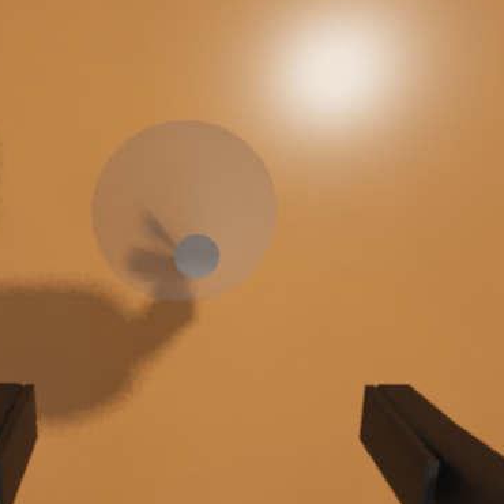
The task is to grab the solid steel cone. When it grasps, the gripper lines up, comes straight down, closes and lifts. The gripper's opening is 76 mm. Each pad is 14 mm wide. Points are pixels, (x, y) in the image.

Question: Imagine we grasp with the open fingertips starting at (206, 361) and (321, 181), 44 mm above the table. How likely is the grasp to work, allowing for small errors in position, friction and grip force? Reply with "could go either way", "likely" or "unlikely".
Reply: unlikely
